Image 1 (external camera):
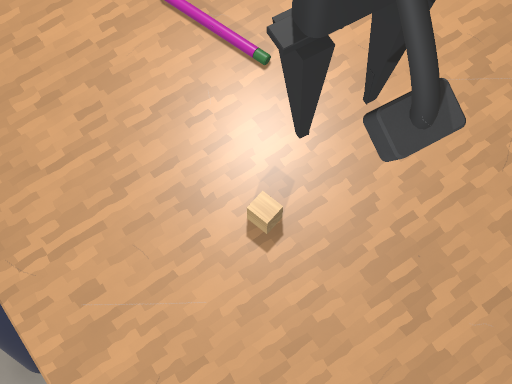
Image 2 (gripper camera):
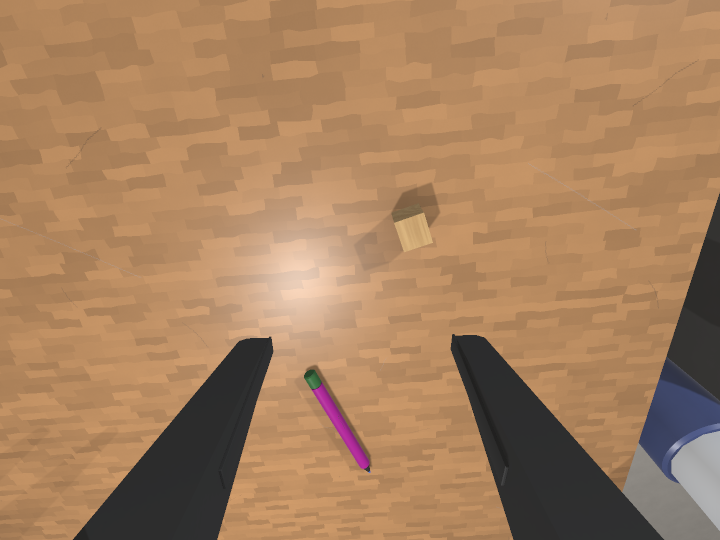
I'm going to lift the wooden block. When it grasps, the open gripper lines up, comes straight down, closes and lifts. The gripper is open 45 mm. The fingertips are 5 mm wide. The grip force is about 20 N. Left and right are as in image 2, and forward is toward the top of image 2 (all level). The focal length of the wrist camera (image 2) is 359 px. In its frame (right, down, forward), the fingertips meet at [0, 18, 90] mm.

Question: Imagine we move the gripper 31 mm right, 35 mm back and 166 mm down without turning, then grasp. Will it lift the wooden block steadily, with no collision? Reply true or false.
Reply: true
